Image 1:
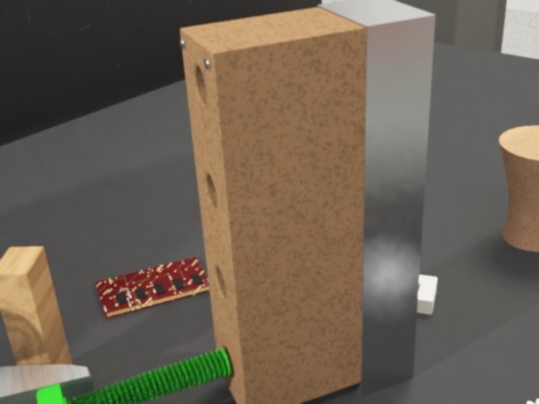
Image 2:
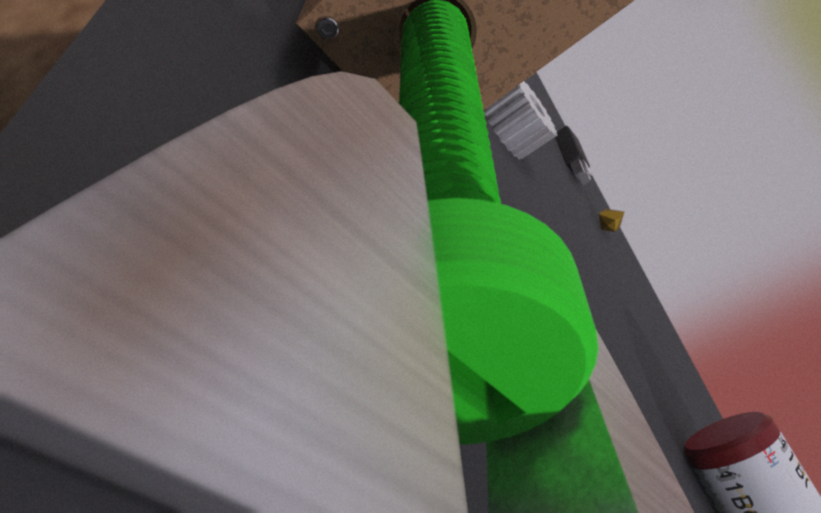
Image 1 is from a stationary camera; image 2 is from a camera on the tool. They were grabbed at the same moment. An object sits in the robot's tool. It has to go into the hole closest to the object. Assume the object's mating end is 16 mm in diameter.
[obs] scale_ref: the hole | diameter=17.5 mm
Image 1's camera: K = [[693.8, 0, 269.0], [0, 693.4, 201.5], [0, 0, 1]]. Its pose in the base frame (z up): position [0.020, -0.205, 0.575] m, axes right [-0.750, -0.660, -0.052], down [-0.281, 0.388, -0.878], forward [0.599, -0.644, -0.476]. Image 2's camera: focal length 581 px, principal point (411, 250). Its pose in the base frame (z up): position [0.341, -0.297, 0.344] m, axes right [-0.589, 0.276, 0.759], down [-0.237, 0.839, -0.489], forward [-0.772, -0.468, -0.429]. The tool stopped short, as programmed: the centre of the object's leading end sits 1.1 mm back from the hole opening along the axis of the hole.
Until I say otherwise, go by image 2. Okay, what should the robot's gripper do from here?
It's lined up and straight, so push it straight in.
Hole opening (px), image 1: (228, 361)
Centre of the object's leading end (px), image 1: (226, 361)
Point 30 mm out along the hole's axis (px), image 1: (176, 378)
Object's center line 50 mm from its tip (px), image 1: (138, 389)
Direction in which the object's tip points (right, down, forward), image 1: [0.92, -0.23, 0.32]
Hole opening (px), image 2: (435, 33)
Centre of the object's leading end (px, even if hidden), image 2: (435, 33)
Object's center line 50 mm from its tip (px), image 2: (442, 141)
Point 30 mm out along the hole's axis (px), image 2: (438, 89)
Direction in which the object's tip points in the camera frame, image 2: [0.01, -0.65, 0.76]
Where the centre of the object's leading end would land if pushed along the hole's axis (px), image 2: (435, 31)
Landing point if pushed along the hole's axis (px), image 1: (228, 361)
